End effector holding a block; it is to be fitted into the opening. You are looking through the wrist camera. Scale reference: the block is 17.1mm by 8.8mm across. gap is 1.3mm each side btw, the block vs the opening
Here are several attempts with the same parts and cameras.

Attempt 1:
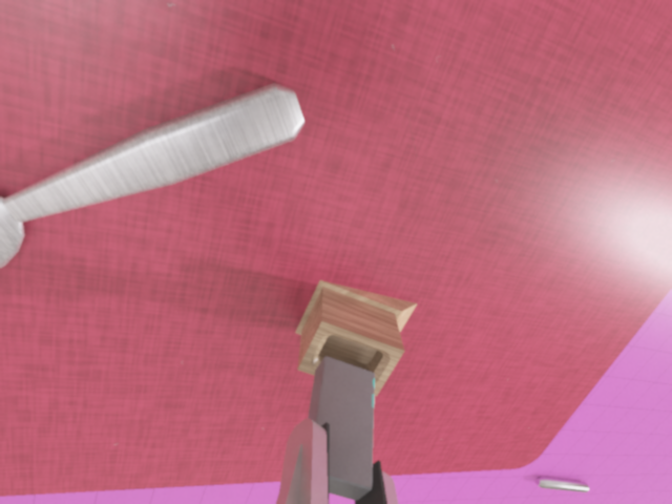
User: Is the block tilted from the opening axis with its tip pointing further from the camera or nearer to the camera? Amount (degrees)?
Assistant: nearer, 14°
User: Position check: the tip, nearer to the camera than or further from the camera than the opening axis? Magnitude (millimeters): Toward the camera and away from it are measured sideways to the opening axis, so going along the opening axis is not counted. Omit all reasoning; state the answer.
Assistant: further, 1 mm

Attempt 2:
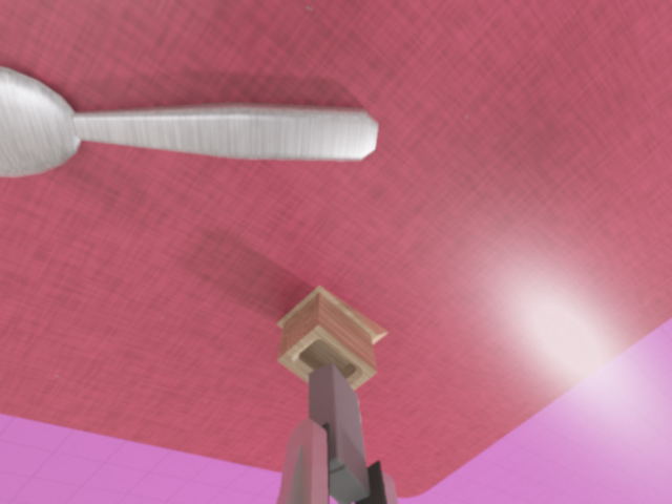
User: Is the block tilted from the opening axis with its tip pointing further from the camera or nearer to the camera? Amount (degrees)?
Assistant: nearer, 1°
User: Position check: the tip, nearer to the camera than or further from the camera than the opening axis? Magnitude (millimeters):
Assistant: nearer, 2 mm

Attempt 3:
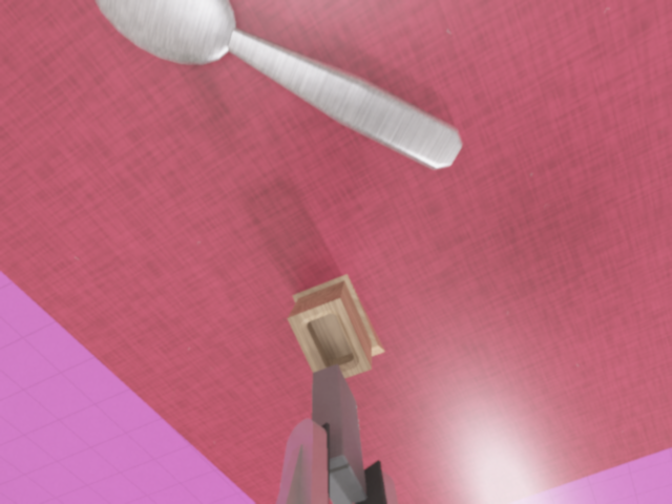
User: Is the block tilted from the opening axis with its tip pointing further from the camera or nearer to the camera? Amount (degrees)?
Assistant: nearer, 9°
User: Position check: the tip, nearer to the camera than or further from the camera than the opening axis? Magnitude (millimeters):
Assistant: further, 7 mm

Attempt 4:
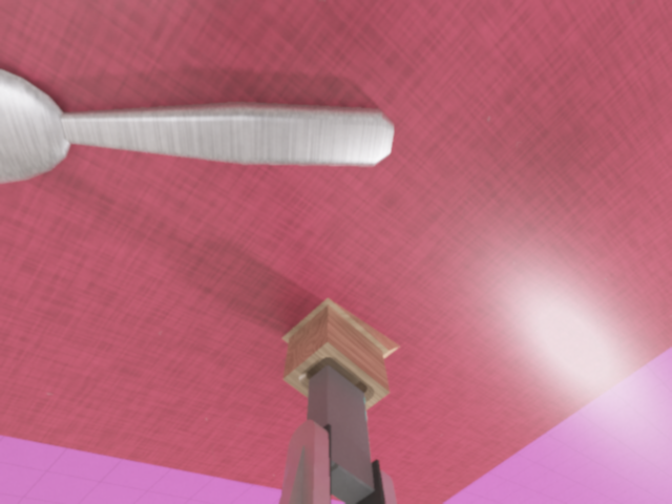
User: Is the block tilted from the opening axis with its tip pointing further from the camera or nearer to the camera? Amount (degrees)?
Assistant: 0°
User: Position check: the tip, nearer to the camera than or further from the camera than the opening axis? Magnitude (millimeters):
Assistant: 0 mm

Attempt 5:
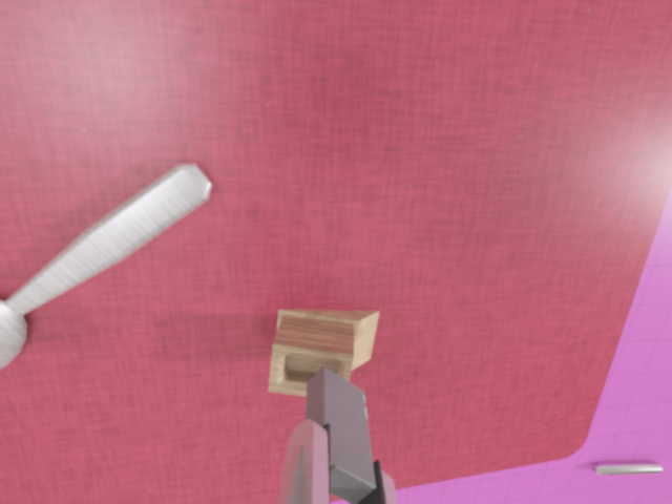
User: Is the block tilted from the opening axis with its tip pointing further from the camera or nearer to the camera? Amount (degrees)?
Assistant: nearer, 4°
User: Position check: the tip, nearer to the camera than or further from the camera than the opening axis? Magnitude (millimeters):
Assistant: nearer, 6 mm

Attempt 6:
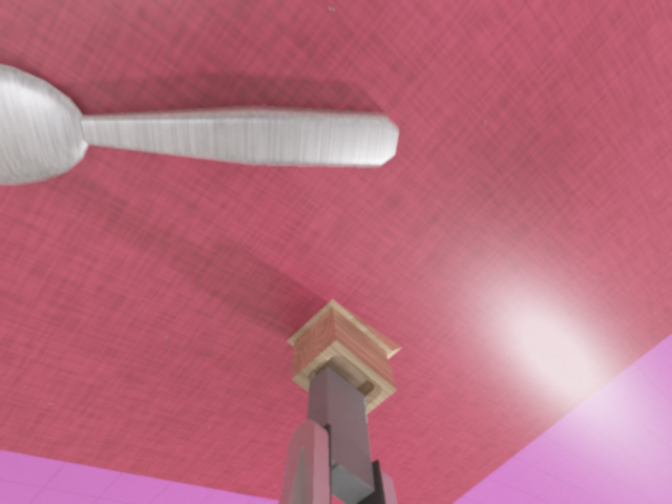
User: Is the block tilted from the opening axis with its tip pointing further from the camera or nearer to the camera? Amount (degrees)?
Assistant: nearer, 1°
